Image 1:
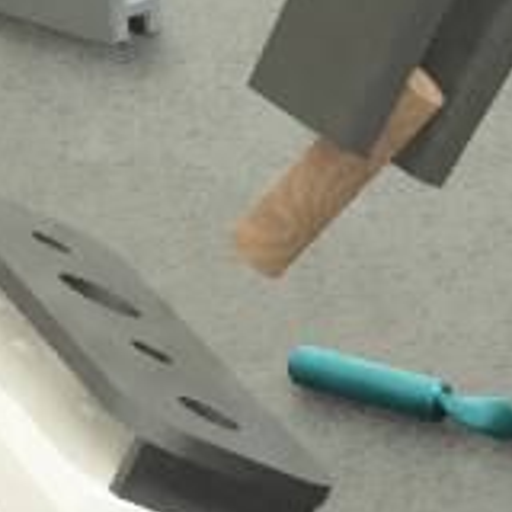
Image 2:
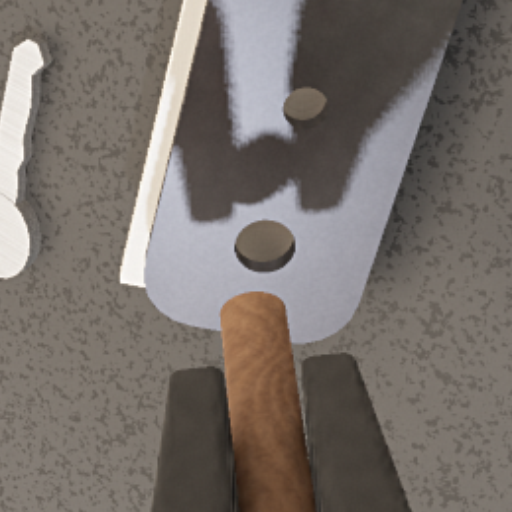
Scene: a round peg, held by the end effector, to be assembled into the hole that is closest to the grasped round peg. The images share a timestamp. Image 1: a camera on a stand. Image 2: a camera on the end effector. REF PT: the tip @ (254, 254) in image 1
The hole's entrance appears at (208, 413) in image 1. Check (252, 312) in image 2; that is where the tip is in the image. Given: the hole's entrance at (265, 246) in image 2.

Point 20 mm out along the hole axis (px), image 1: (276, 286)
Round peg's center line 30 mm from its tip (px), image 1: (399, 101)
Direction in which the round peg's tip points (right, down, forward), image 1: [-0.68, 0.66, 0.30]
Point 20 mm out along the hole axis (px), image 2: (274, 321)
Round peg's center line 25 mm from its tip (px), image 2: (274, 481)
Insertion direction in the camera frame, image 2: [-0.03, -0.42, 0.91]
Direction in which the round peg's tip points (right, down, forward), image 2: [-0.08, -0.69, 0.72]
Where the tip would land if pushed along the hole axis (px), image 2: (244, 229)
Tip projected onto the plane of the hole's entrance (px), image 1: (179, 397)

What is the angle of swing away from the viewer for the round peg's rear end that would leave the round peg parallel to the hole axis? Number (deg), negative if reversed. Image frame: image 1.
13

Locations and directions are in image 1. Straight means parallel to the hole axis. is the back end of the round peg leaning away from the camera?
no

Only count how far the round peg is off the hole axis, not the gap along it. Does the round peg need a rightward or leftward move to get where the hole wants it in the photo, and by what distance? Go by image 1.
Rightward, 5 mm

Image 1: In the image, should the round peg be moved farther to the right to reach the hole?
Yes

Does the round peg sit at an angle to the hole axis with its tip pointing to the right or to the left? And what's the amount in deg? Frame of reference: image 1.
Left, 14 deg

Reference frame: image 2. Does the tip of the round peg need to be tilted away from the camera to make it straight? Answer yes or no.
yes

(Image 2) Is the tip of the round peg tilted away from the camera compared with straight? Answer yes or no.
no

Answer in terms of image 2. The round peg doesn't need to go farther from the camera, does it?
Yes, it does.

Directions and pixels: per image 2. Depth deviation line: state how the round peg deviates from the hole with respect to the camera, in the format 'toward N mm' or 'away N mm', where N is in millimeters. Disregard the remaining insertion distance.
toward 4 mm
